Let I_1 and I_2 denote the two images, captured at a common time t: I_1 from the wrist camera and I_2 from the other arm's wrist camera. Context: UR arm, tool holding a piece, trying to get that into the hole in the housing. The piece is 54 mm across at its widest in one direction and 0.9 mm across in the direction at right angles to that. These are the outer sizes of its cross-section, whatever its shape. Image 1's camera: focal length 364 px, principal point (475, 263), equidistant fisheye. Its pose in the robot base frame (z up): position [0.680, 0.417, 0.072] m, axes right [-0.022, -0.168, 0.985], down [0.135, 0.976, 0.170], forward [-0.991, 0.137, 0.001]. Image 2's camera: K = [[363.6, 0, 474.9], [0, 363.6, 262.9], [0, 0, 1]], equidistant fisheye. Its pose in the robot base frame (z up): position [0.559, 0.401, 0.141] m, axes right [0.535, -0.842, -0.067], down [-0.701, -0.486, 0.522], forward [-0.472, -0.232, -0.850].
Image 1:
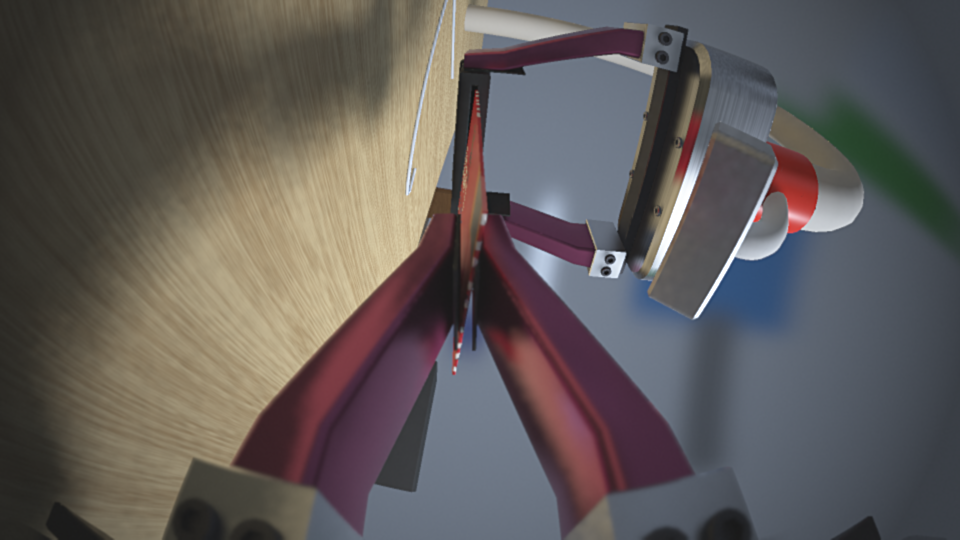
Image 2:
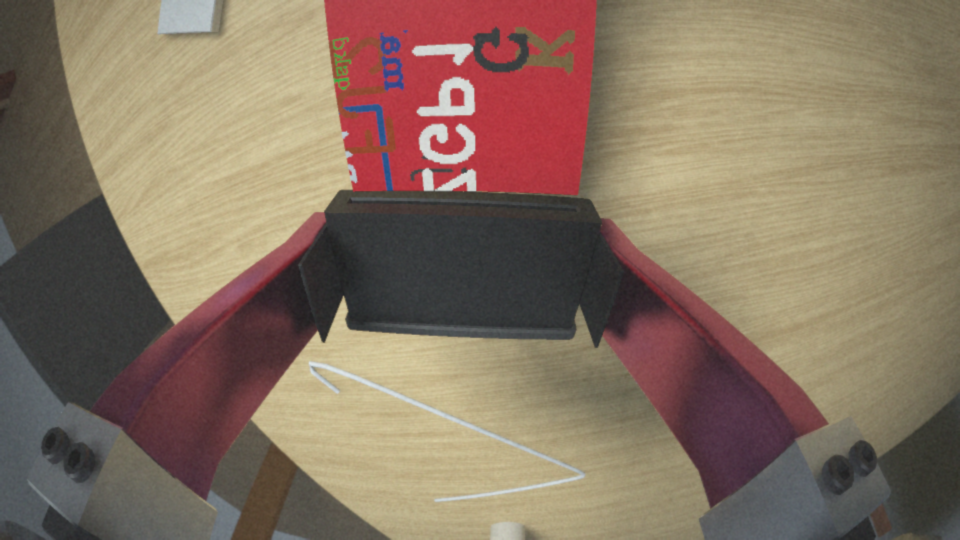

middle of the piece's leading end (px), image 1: (467, 152)
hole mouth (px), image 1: (468, 149)
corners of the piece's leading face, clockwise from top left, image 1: (475, 93), (477, 93), (460, 204), (458, 204)
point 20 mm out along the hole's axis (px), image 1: (467, 168)
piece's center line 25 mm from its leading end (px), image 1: (467, 180)
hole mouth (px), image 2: (462, 202)
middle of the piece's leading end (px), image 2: (461, 190)
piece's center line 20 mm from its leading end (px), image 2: (458, 107)
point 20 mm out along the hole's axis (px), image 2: (464, 120)
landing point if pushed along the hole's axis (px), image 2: (461, 201)
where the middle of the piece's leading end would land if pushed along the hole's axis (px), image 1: (467, 150)
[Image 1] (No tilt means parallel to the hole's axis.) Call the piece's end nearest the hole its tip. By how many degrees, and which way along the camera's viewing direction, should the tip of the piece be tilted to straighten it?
3° away from the camera
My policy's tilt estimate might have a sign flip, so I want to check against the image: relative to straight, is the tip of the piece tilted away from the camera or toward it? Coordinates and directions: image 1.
The tip is tilted toward the camera.
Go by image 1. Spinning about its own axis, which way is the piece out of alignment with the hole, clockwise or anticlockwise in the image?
It's out clockwise.
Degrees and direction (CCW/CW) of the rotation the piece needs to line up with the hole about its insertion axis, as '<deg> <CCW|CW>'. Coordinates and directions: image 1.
3 CCW
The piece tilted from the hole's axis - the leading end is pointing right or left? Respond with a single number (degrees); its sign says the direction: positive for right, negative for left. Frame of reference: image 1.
-1
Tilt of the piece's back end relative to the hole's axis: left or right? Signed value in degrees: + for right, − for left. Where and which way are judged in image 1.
+1
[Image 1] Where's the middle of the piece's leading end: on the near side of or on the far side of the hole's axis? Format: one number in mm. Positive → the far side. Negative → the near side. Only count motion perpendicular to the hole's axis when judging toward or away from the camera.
0
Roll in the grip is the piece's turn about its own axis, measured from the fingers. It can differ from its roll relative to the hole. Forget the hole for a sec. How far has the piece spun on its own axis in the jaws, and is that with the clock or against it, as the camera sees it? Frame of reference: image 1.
7 degrees with the clock
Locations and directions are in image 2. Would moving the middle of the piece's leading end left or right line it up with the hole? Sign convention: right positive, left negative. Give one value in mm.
0
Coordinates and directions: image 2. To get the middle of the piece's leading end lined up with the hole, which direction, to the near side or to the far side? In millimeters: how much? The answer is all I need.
1 mm to the near side
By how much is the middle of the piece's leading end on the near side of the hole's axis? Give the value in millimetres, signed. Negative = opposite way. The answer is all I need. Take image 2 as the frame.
-1
